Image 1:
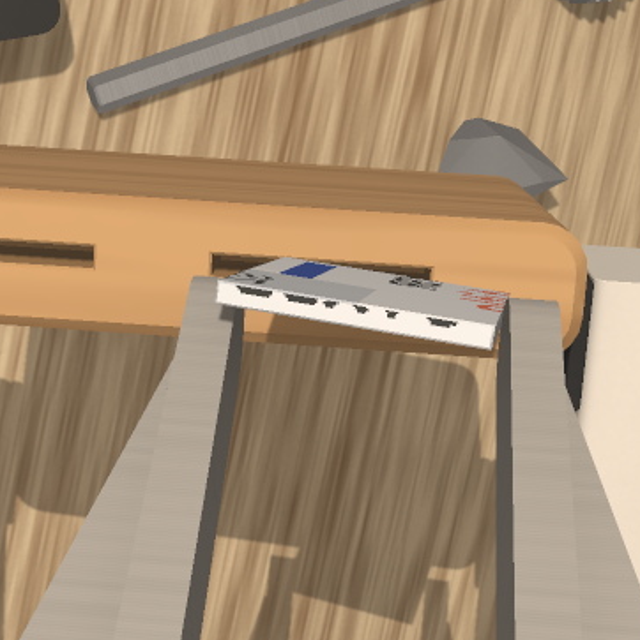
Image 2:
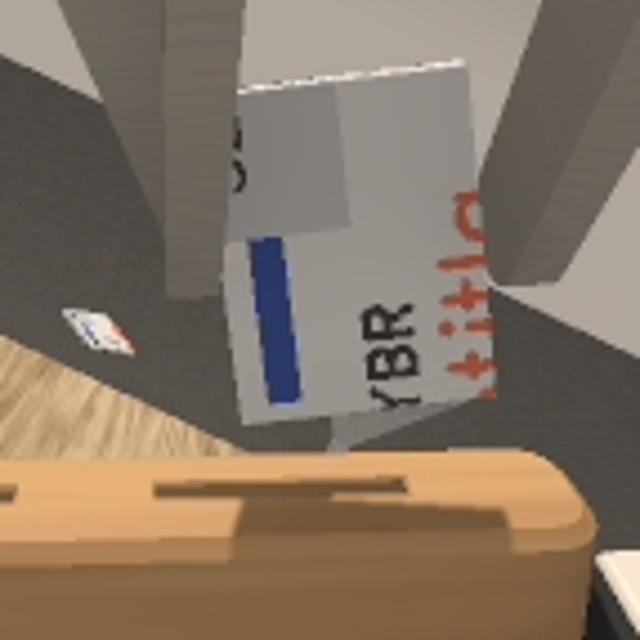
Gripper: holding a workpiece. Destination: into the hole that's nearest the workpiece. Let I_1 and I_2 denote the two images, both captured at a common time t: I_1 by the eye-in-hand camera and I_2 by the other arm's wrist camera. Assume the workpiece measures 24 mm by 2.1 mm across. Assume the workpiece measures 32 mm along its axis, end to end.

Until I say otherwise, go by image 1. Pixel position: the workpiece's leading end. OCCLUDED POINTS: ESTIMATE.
(394, 284)

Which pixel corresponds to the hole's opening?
(320, 272)

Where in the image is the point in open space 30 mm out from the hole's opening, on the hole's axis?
(312, 323)

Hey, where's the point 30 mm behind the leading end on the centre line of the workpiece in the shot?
(355, 312)

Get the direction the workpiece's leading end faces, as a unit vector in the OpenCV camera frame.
[0.20, -0.13, 0.97]

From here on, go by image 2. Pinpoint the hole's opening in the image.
(281, 487)

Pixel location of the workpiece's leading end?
(367, 407)

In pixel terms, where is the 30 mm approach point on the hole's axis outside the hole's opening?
(293, 191)

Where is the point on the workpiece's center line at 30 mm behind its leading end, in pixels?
(333, 100)

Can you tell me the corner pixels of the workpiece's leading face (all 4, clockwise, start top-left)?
(241, 416), (490, 388), (496, 398), (242, 426)

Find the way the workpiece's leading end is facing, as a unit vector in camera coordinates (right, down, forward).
[0.13, 0.97, 0.20]

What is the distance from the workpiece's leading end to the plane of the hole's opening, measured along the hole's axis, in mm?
8.1 mm

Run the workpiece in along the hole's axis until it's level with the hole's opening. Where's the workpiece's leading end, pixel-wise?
(362, 481)

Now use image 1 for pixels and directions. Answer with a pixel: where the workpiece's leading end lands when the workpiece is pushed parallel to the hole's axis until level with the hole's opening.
(392, 272)

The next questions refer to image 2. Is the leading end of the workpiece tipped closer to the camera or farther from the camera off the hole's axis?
Closer

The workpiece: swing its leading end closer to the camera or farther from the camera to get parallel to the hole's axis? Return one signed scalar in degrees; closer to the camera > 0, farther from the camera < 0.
-2

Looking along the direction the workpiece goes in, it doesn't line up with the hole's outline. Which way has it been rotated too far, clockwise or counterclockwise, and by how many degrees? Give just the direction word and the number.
clockwise 4

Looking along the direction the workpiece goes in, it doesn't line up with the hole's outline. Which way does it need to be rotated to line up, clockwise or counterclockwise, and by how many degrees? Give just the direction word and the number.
counterclockwise 4

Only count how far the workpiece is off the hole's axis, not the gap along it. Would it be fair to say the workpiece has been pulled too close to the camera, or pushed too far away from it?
pushed

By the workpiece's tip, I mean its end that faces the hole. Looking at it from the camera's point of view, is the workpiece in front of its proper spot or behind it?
behind

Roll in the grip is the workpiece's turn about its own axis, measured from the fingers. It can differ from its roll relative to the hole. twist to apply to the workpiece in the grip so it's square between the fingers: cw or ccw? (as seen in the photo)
ccw

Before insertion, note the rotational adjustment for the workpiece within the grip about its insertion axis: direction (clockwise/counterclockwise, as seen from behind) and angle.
Counterclockwise, 5°

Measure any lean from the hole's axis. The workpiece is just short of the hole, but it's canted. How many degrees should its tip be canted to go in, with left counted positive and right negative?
+9°

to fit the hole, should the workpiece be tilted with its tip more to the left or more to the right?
left
